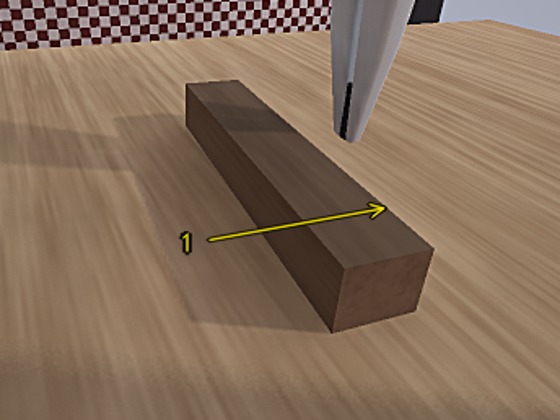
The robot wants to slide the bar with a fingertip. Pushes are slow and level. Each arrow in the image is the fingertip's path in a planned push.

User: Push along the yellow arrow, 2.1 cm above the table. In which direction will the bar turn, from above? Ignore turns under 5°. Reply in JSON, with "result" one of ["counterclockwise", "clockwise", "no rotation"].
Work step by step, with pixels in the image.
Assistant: The push goes from (209, 240) to (383, 208).
In the image, it goes mostly right.
The center of mass is at (270, 167). Projected to the push's height, it's at (271, 155).
The push's line passes below the center of mass.
Pushing right, below the center of mass, turns it counterclockwise.
Answer: {"result": "counterclockwise"}
